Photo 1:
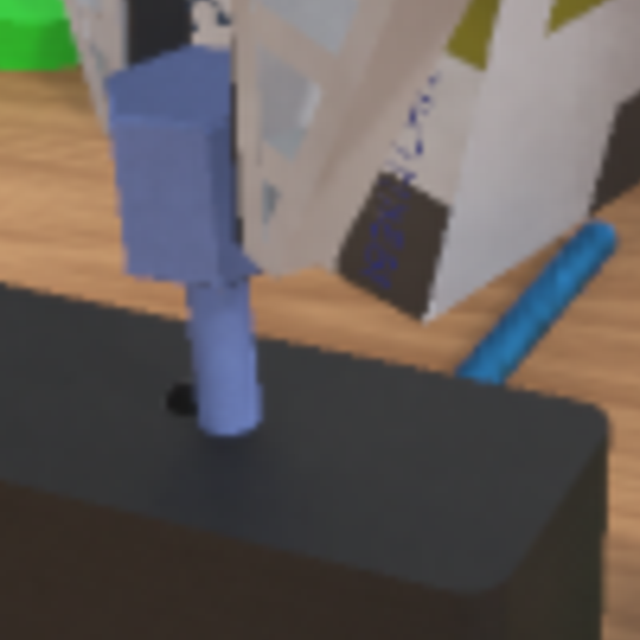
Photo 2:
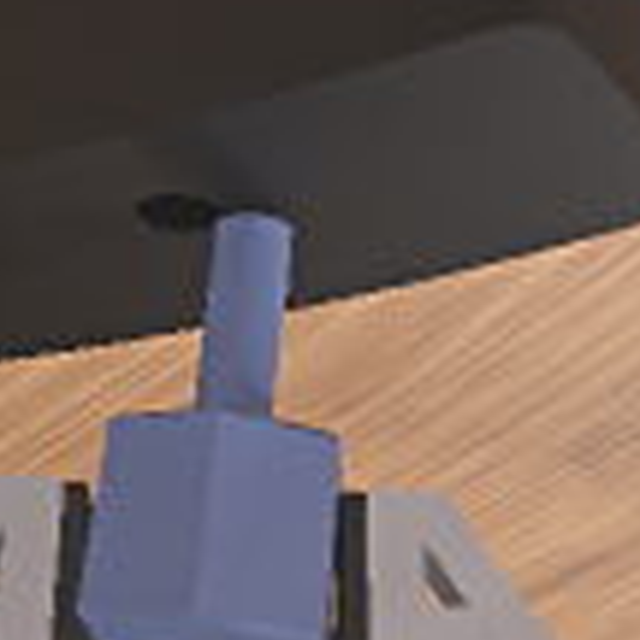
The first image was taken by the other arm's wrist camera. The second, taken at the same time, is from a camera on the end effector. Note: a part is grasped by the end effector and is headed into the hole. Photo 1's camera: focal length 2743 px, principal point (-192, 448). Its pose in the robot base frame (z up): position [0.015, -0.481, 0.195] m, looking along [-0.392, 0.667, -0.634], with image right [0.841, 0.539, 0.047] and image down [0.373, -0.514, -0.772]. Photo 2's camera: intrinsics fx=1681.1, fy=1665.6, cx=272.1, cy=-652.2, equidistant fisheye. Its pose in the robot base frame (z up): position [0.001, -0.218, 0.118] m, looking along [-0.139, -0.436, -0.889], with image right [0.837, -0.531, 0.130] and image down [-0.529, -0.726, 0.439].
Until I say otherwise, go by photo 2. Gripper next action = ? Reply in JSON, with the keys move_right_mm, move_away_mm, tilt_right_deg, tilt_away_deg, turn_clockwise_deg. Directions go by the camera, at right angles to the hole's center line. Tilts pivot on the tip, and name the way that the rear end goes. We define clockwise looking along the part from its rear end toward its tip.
{"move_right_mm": -5.4, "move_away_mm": 0.0, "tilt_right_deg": 3, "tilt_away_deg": -1, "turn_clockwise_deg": 0}
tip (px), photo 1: (229, 423)
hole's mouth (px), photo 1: (199, 396)
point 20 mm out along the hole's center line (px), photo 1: (187, 191)
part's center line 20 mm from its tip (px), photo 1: (210, 210)
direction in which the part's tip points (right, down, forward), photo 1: [0.16, 0.85, 0.50]
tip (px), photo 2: (255, 225)
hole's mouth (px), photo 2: (177, 216)
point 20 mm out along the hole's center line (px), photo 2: (153, 477)
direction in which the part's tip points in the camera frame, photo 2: [0.09, -0.55, 0.83]
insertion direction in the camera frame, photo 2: [0.04, -0.54, 0.84]
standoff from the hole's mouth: 0.3 mm
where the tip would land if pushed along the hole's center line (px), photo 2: (255, 221)
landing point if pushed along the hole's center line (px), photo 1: (229, 425)
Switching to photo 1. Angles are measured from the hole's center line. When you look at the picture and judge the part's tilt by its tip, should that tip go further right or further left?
The tip should go further left.
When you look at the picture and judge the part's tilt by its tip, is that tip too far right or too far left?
The tip is too far right.
